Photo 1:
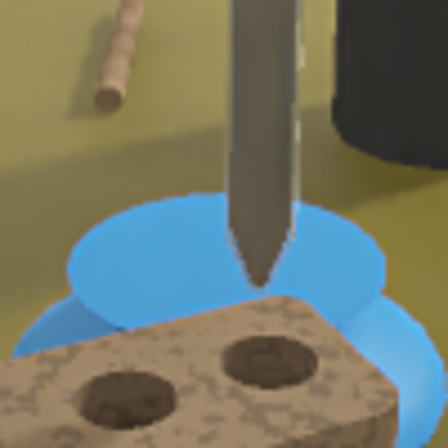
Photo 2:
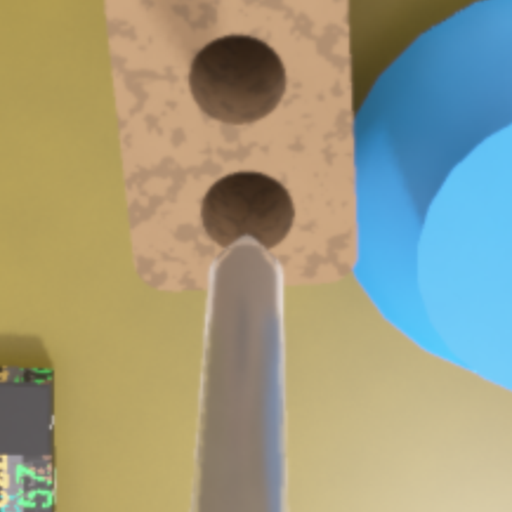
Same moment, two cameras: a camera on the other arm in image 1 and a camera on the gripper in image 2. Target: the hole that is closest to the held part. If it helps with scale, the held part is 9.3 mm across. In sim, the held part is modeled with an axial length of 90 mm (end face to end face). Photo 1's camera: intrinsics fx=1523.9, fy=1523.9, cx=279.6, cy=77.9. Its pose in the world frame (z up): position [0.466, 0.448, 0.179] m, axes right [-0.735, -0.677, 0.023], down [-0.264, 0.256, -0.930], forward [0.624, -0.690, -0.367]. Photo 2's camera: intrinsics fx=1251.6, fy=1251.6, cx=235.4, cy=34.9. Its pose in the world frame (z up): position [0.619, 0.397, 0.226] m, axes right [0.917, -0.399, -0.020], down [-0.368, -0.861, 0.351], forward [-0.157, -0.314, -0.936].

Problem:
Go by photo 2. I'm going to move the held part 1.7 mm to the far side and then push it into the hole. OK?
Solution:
Yes. It's already straight, so go ahead.
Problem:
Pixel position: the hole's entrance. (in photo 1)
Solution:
(268, 361)
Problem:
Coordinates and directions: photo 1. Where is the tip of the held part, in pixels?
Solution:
(258, 288)
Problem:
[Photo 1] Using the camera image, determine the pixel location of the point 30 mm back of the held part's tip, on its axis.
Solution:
(262, 72)
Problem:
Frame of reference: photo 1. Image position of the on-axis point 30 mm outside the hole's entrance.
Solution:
(273, 154)
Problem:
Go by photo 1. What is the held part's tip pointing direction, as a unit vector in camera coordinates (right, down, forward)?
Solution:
[-0.02, 0.93, 0.37]
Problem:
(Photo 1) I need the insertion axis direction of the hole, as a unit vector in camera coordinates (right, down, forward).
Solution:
[-0.02, 0.93, 0.37]
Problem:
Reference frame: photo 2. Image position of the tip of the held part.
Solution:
(246, 242)
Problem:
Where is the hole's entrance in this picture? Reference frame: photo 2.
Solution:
(247, 213)
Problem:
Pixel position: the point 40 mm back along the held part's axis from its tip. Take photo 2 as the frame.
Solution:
(241, 440)
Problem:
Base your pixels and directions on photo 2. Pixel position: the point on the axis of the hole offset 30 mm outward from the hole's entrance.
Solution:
(244, 335)
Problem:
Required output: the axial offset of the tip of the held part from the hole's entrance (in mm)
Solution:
11.3 mm
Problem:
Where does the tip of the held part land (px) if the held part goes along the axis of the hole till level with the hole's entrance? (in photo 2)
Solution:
(247, 202)
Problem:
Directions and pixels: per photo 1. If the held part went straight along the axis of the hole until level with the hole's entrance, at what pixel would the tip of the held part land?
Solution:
(256, 363)
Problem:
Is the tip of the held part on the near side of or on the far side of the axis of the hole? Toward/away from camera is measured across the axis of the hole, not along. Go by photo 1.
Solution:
near side
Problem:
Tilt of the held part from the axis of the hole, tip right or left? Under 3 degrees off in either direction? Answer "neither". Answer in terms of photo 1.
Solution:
neither
